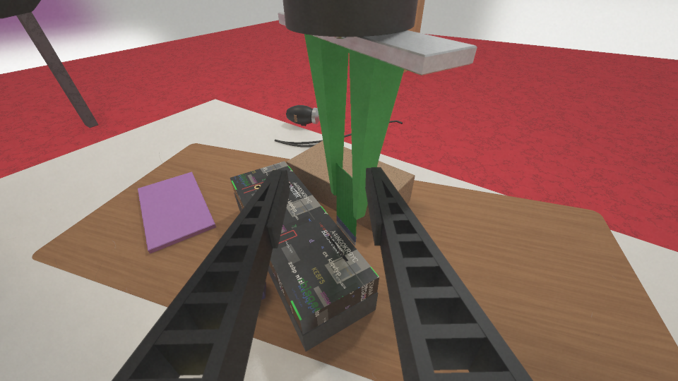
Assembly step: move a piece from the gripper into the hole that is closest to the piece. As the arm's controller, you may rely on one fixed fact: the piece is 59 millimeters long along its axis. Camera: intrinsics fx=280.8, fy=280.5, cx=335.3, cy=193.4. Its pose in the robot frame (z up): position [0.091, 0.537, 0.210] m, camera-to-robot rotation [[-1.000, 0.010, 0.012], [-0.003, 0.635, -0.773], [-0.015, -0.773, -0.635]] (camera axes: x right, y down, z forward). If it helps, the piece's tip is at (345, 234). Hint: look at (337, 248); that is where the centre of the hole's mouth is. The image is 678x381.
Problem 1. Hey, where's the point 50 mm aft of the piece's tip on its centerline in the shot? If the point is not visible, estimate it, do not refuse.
(346, 183)
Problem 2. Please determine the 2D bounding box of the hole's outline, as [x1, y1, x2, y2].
[327, 235, 348, 261]
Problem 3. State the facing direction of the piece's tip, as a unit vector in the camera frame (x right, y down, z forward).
[0.02, 0.77, 0.63]
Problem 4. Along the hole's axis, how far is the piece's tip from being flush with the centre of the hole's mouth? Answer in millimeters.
0.2 mm
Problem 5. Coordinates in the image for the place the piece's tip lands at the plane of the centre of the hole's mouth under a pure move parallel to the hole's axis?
(345, 234)
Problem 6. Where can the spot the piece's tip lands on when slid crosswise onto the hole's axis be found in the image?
(337, 247)
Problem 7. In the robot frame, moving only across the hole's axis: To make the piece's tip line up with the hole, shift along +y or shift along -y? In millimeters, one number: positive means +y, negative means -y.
13.5
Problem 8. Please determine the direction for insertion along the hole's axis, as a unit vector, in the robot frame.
[0.00, 0.00, -1.00]
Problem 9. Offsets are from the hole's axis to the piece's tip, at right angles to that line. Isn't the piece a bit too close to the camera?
No
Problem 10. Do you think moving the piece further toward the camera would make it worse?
No
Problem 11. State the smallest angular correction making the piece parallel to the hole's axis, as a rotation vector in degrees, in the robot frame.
[0, 0, 0]
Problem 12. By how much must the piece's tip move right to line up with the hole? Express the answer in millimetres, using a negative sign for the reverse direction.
-6.7
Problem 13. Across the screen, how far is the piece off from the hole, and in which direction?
6.7 mm to the right
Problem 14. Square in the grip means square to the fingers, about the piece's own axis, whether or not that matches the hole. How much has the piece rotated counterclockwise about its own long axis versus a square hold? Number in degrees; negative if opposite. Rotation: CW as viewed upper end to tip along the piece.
0
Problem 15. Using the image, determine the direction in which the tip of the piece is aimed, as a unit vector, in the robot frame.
[0.00, 0.00, -1.00]
